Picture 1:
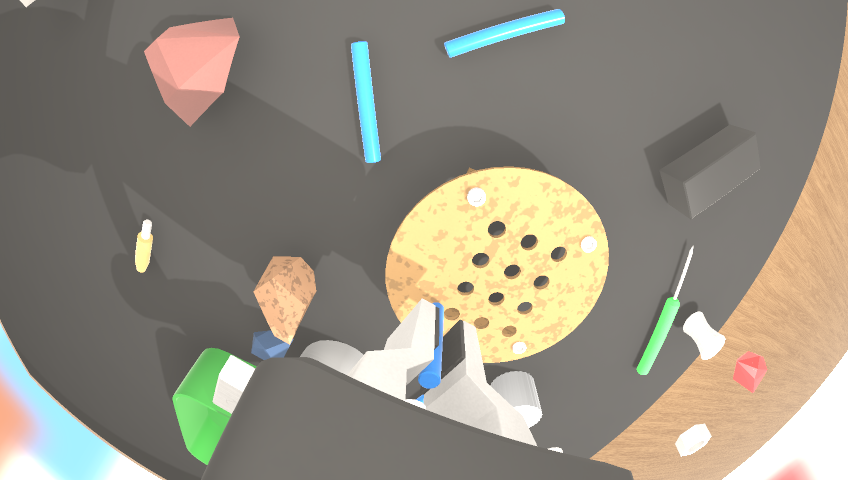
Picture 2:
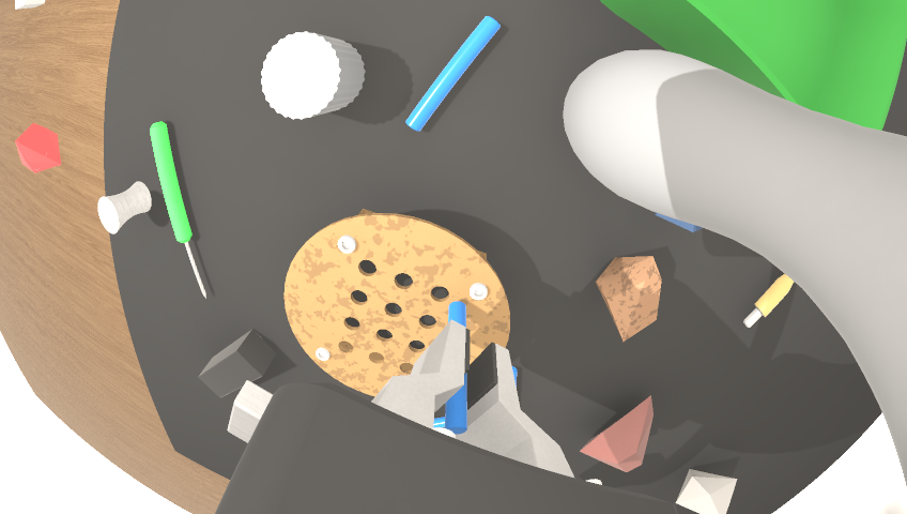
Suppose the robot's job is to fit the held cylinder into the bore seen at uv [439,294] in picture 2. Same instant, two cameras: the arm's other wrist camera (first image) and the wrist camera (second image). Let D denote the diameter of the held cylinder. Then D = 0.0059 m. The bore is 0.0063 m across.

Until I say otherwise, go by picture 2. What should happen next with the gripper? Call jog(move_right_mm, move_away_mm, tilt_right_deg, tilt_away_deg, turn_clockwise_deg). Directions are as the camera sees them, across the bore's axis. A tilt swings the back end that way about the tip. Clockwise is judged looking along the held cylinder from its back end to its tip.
jog(-6.3, -3.0, -3, -12, 0)
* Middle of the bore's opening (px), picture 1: [451, 314]
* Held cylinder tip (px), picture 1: [436, 308]
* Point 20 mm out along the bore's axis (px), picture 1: [453, 350]
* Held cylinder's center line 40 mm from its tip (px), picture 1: [430, 371]
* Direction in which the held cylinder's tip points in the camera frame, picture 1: [0.07, -0.24, 0.97]
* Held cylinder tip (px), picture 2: [457, 306]
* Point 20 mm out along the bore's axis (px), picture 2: [434, 332]
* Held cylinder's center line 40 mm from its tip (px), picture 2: [456, 415]
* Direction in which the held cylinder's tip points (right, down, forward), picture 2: [0.02, -0.64, 0.77]
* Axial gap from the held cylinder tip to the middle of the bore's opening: 2 mm
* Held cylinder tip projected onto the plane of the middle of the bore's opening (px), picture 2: [457, 303]
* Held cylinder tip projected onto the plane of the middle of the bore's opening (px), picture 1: [436, 306]

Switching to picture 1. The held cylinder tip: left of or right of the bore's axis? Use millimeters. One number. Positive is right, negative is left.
-6

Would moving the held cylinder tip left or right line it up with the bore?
Right
